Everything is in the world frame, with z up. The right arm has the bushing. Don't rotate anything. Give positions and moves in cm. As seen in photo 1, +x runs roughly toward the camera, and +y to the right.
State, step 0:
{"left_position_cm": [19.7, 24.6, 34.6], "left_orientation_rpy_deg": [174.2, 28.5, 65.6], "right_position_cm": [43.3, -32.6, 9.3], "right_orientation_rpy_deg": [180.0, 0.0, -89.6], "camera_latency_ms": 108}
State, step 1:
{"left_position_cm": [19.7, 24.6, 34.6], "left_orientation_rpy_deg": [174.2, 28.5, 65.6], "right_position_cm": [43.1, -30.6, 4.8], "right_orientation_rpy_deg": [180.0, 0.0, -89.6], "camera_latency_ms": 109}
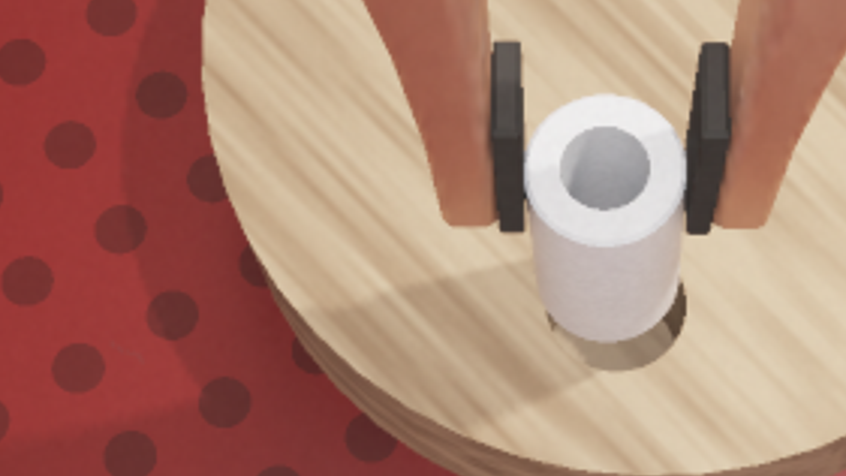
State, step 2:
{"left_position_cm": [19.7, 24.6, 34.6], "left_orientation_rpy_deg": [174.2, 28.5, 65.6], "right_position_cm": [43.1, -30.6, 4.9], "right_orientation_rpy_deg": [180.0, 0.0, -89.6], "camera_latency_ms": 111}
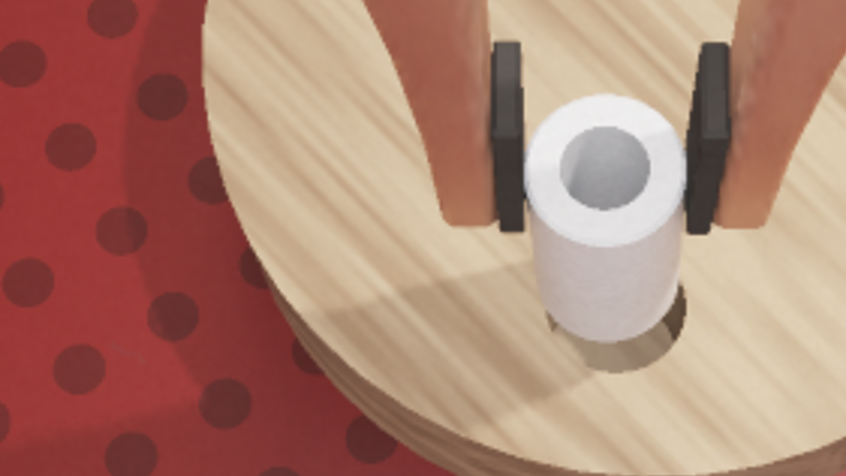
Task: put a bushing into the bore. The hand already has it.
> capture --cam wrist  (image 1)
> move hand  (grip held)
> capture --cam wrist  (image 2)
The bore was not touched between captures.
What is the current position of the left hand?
[19.7, 24.6, 34.6]

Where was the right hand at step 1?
[43.1, -30.6, 4.8]
